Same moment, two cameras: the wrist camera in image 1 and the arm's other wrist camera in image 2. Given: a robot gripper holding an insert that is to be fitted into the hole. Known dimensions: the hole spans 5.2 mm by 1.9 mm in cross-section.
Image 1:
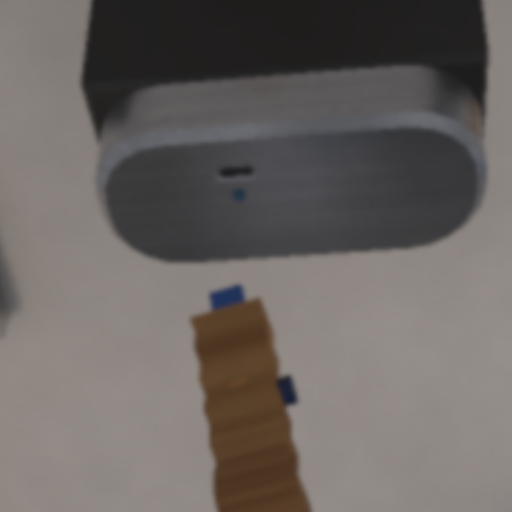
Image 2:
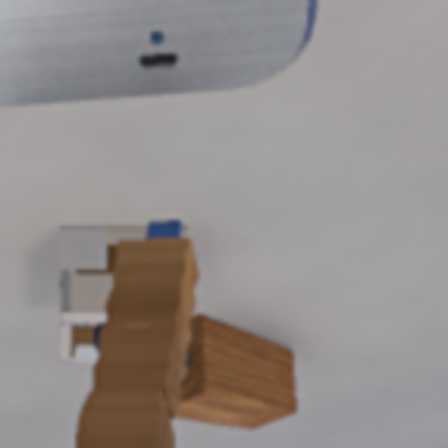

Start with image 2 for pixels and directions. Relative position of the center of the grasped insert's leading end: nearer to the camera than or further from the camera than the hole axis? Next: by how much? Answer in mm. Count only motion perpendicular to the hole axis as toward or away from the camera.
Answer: further, 4.0 mm

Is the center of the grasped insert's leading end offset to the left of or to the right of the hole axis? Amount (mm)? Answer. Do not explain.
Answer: right, 0.2 mm
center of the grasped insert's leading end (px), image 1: [226, 291]
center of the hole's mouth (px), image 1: [235, 173]
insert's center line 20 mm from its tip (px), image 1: [247, 410]
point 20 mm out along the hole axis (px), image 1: [232, 276]
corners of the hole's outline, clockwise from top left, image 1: [216, 169], [252, 167], [254, 177], [218, 179]
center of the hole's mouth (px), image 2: [158, 60]
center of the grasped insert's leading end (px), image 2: [165, 223]
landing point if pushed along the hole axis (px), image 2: [160, 83]
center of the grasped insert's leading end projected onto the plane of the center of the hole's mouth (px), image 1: [231, 152]
